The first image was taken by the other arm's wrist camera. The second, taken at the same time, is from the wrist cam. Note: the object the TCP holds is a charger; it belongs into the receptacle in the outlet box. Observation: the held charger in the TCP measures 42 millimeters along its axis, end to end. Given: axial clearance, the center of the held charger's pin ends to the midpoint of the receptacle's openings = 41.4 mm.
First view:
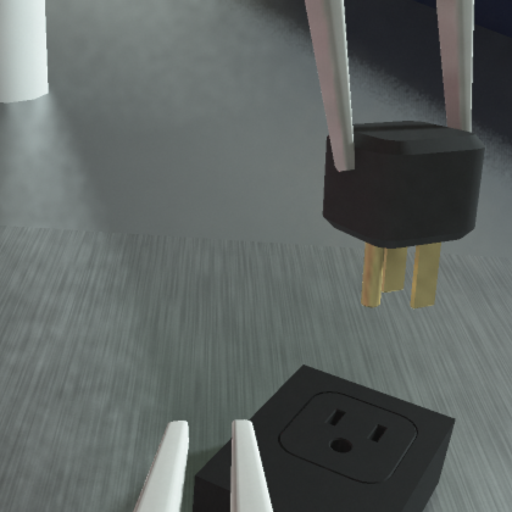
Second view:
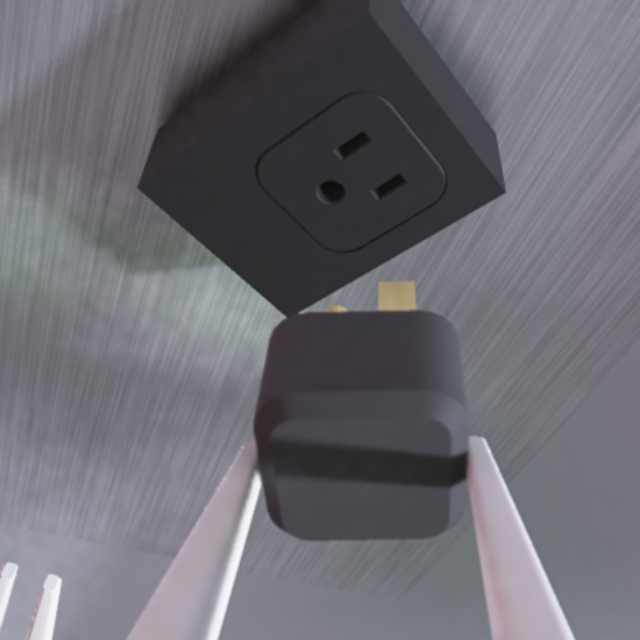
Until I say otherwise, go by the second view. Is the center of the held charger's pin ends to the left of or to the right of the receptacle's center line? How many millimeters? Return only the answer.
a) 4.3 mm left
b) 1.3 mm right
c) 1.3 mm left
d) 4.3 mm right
d
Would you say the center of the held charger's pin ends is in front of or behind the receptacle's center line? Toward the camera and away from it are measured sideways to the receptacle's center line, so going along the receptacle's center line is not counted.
behind
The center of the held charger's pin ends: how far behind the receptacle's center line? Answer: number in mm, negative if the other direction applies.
0.6
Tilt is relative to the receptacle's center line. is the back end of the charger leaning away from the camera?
no
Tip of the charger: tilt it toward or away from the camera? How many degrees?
Toward, 9°
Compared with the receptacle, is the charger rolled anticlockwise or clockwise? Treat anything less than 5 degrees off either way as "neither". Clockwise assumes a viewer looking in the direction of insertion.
clockwise
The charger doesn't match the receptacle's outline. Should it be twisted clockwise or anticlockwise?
anticlockwise
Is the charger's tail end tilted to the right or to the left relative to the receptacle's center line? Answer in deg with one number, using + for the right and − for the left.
-1
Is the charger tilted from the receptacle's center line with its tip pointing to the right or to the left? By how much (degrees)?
right, 1 degree
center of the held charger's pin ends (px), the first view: (389, 301)
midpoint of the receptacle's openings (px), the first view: (349, 434)
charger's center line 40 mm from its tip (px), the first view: (404, 138)
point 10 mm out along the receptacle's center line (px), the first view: (354, 404)
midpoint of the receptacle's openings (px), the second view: (351, 178)
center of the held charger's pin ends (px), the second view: (369, 314)
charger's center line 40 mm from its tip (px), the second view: (363, 473)
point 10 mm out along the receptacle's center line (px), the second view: (350, 206)
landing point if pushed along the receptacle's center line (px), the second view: (371, 182)
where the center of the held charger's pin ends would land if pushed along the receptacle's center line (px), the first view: (363, 432)
